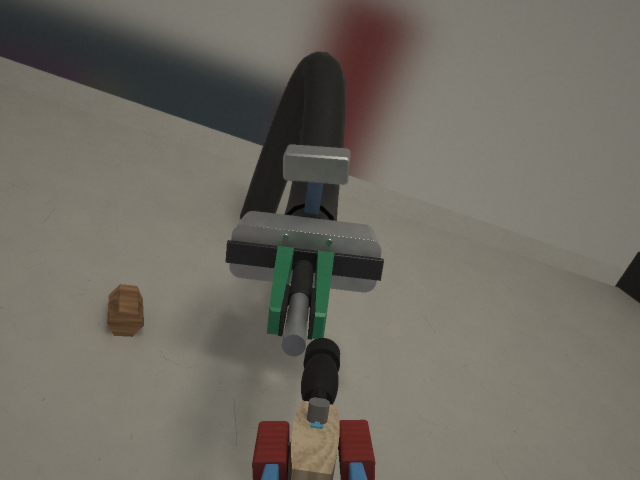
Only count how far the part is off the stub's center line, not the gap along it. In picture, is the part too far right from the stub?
Yes
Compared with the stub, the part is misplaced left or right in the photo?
Right
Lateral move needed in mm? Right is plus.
-14.2 mm
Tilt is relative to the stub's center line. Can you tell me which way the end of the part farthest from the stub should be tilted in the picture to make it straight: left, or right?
Right
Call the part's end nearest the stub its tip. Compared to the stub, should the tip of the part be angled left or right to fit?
Left.
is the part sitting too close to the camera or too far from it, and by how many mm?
too close to the camera, 3.3 mm
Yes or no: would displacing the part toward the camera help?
No
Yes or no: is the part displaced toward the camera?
Yes
